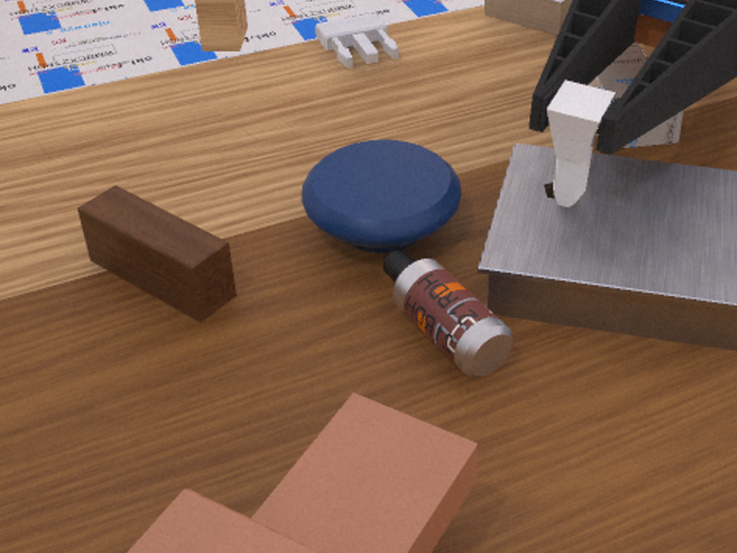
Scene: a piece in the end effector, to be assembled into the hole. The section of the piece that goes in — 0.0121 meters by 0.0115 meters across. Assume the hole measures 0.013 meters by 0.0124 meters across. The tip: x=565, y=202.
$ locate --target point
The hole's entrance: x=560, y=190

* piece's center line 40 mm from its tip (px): x=580, y=106
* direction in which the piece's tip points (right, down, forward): [-0.08, 0.81, 0.58]
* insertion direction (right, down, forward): [-0.03, 0.81, 0.59]

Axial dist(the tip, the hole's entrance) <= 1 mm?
yes
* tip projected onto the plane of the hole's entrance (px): x=565, y=202

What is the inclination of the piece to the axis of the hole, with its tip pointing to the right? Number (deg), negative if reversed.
-2.9

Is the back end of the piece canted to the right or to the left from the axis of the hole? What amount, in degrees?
right, 2.9°

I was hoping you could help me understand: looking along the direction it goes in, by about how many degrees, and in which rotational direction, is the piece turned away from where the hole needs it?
9.6° clockwise

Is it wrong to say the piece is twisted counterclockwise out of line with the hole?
Yes

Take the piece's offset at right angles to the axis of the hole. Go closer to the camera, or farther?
Farther.

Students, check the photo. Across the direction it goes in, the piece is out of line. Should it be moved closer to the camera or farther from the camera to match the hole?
Farther

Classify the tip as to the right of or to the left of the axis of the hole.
right

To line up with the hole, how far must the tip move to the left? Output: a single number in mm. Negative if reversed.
2

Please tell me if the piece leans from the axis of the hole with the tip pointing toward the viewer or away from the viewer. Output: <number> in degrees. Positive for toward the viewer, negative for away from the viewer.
1.1
